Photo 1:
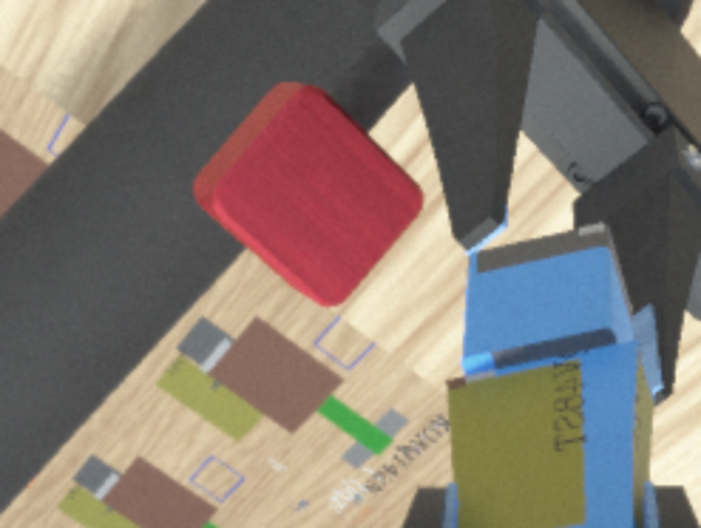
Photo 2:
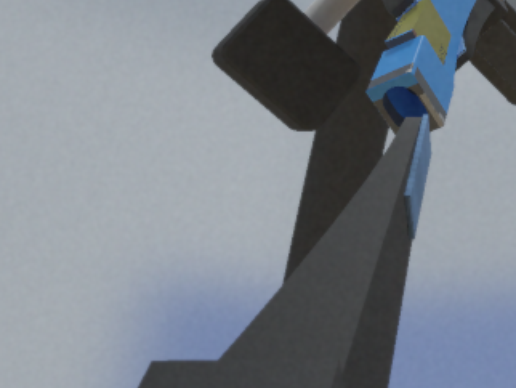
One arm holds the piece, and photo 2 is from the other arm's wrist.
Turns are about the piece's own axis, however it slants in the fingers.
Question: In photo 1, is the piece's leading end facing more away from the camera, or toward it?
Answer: Away
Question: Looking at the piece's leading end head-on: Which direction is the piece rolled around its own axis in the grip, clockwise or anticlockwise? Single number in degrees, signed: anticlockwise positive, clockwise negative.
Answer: -14.4
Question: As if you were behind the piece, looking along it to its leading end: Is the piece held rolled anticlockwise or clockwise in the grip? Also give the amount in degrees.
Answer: Anticlockwise, 14.4 degrees
